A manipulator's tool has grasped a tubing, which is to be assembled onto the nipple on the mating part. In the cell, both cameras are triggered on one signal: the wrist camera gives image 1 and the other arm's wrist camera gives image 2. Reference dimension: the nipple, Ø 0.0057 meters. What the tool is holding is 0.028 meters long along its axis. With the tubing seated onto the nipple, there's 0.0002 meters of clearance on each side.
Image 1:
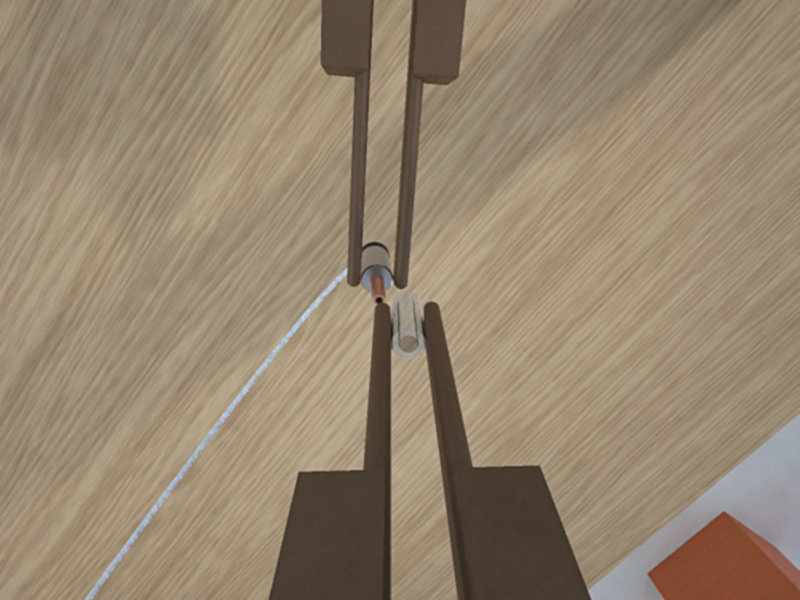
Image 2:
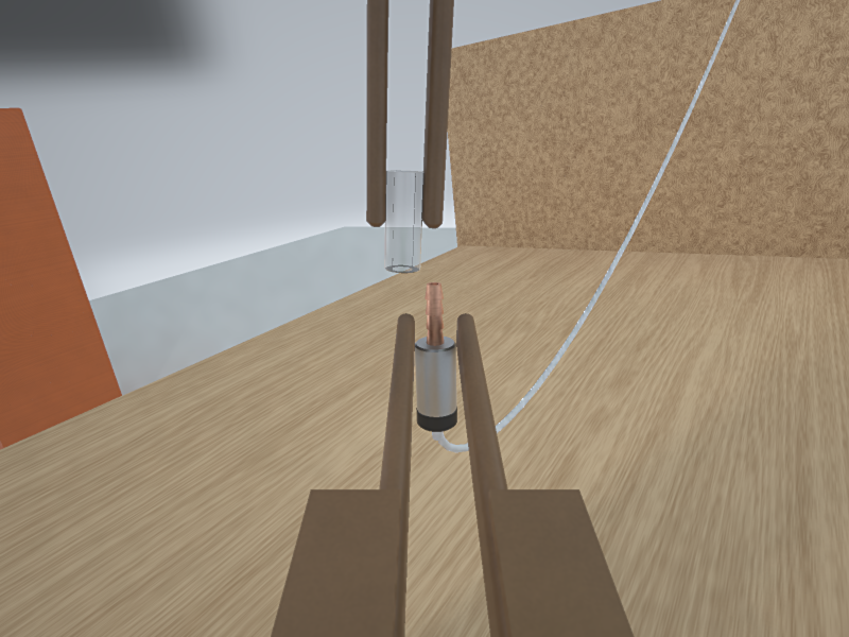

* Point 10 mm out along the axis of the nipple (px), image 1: (380, 312)
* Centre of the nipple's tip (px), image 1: (379, 300)
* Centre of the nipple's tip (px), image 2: (433, 284)
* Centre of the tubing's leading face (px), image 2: (402, 269)
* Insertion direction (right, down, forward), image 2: [0.03, 0.95, 0.33]
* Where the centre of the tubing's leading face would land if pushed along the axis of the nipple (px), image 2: (403, 285)
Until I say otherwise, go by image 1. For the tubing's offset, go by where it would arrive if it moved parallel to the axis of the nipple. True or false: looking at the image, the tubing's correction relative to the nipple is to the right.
False
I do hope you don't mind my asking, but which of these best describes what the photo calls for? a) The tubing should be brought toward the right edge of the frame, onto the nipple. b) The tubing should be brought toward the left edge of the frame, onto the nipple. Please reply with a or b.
b
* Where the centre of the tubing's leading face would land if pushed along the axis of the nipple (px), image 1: (404, 298)
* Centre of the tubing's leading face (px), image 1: (405, 304)
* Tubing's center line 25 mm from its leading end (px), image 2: (404, 182)
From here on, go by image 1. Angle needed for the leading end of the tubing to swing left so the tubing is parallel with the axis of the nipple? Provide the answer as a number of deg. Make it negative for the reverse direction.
+4
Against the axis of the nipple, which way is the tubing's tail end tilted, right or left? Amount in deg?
Left, 4°
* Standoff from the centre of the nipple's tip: 5.2 mm
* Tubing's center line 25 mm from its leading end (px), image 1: (408, 339)
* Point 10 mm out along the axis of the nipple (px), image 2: (433, 251)
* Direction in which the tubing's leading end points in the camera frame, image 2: [-0.04, 0.94, 0.33]
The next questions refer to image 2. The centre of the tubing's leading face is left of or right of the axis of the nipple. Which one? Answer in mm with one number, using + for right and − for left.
-9.3
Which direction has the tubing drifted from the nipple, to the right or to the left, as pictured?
It has drifted to the left.
